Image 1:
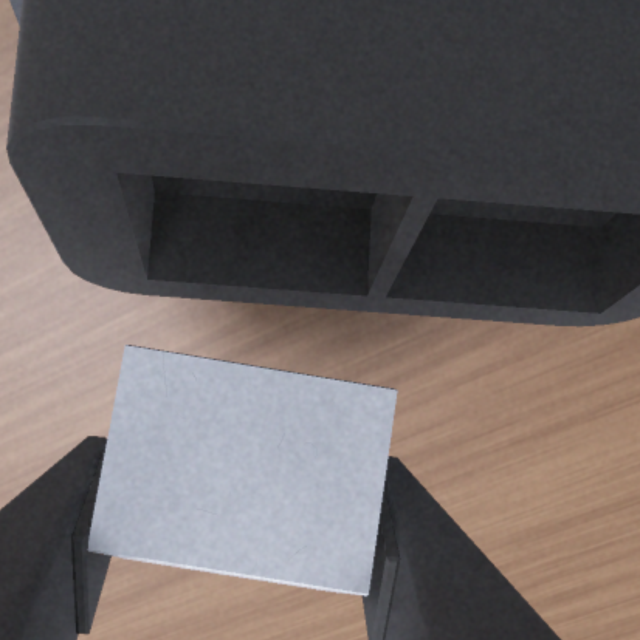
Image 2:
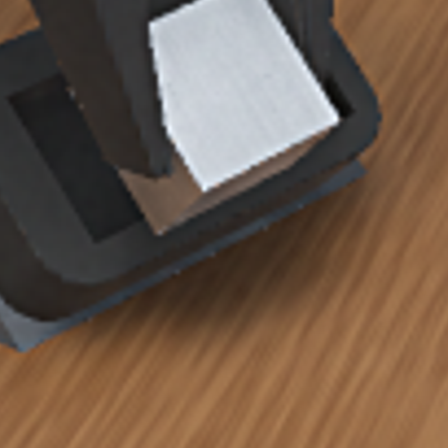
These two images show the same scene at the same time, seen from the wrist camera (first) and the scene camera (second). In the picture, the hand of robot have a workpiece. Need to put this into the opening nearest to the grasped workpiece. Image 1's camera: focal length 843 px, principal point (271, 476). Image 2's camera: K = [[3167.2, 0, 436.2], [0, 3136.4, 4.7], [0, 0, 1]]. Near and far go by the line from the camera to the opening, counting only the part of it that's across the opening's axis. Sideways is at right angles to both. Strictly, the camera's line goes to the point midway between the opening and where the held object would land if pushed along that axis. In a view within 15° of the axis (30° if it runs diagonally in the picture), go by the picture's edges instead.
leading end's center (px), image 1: (258, 396)
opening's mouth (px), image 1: (261, 243)
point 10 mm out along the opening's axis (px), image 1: (256, 310)
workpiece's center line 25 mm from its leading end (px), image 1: (231, 561)
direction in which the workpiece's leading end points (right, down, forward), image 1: [0.16, -0.98, 0.13]
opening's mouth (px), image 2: (116, 138)
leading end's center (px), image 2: (180, 128)
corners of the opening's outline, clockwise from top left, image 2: (5, 97), (137, 37), (224, 179), (94, 244)
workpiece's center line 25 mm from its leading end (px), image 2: (224, 84)
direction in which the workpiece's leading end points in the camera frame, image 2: [-0.42, 0.38, 0.82]
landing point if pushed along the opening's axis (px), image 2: (138, 165)
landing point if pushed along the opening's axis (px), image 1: (266, 263)
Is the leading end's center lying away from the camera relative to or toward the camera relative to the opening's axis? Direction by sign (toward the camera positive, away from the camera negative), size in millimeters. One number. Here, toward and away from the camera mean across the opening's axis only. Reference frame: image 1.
-7.4
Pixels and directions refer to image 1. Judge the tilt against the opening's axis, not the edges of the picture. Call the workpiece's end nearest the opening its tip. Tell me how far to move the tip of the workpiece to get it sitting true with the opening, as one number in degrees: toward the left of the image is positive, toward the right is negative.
5°
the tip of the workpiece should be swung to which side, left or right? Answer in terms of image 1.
left
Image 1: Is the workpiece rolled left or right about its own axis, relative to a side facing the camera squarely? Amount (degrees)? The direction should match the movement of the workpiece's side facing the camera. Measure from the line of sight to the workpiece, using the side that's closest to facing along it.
0°
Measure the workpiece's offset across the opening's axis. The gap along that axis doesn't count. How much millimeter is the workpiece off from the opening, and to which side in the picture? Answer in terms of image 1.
1.1 mm to the right
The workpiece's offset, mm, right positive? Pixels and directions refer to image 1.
1.1 mm
